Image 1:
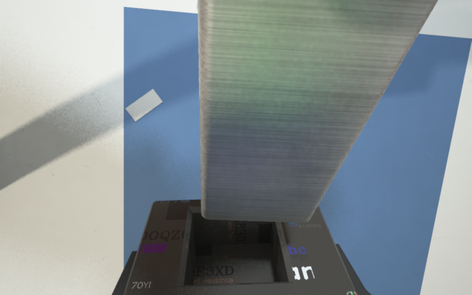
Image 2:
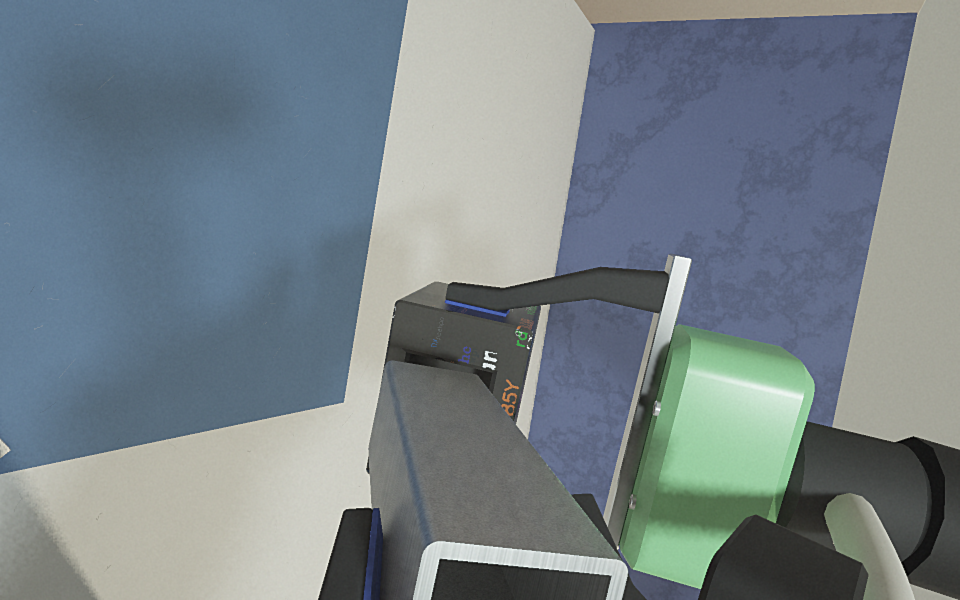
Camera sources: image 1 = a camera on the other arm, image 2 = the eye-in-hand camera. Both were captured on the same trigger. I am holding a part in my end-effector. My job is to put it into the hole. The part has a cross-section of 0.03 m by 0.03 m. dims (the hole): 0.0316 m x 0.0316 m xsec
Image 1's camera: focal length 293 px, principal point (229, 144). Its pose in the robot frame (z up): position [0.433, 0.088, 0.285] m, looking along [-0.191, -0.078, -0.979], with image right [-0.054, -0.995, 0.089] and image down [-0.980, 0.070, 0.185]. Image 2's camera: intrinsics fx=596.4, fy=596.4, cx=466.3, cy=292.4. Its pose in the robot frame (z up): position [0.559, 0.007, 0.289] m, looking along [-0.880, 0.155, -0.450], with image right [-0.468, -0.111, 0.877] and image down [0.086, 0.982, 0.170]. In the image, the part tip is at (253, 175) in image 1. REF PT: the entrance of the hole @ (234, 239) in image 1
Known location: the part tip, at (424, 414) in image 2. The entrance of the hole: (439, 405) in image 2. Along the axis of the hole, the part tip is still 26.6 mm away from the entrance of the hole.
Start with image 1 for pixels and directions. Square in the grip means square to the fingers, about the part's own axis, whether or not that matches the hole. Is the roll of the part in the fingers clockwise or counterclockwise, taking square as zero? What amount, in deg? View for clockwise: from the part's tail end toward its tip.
Clockwise, 15°
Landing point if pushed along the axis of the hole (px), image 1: (252, 238)

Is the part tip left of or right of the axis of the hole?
Right
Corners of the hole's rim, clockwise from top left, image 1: (192, 209), (272, 206), (289, 277), (183, 281)
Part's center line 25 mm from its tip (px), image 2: (435, 444)
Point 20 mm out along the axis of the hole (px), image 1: (233, 193)

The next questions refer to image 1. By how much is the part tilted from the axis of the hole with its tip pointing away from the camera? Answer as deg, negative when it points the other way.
+20

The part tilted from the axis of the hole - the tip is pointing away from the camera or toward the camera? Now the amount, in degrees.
Away, 20°

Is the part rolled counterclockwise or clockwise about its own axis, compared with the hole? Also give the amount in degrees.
Clockwise, 1°

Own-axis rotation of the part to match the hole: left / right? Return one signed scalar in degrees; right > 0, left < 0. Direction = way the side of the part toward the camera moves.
+1

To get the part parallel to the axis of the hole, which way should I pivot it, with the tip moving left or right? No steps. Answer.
Right

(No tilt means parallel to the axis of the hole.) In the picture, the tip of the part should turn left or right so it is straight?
right
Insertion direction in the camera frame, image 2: [0.17, -0.13, 0.98]
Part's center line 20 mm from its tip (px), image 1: (264, 128)
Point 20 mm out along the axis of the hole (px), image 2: (426, 425)
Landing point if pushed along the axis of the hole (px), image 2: (443, 389)
